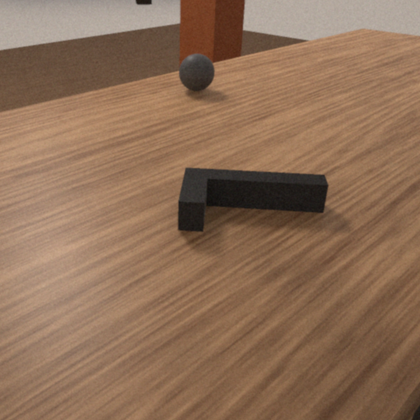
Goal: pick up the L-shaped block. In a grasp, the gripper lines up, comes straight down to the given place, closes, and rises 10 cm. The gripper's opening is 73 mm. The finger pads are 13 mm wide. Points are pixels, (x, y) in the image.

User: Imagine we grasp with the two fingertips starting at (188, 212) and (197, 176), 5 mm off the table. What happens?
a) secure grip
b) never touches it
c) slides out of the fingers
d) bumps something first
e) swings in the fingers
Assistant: d
